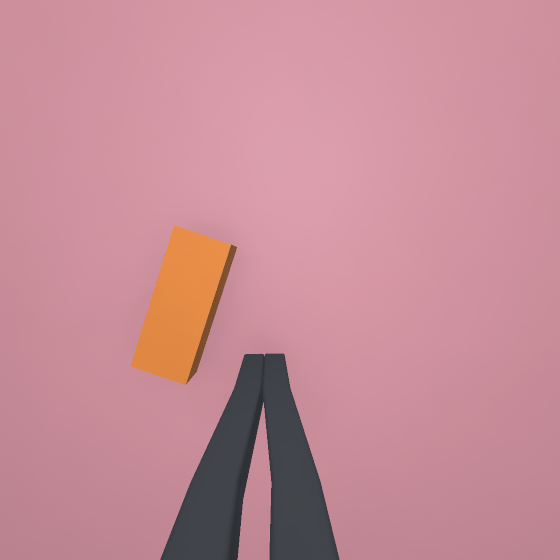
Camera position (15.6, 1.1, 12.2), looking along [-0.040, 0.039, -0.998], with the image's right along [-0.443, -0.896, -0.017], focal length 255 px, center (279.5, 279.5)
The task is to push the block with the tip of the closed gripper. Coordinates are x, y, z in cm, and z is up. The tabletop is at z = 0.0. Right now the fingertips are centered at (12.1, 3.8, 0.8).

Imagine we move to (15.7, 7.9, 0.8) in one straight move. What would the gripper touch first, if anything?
The block

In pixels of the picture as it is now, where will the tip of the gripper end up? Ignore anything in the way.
(147, 330)

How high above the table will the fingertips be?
0.8 cm
